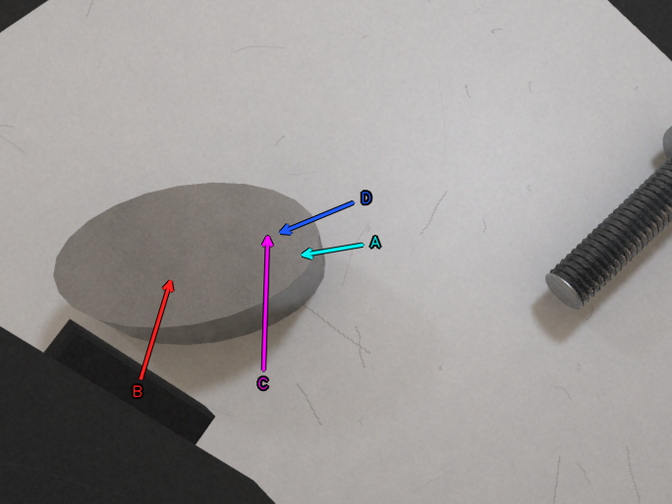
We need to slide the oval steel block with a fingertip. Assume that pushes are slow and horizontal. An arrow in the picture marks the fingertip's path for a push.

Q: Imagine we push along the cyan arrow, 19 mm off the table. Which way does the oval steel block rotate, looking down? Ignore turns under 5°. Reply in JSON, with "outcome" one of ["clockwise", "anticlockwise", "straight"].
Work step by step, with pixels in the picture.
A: The push goes from (362, 244) to (303, 254).
In the picture, it goes mostly left.
The center of mass is at (199, 267).
The push's line passes through the center of mass.
Pushing left, through the center of mass, slides it with almost no turn.
Answer: {"outcome": "straight"}
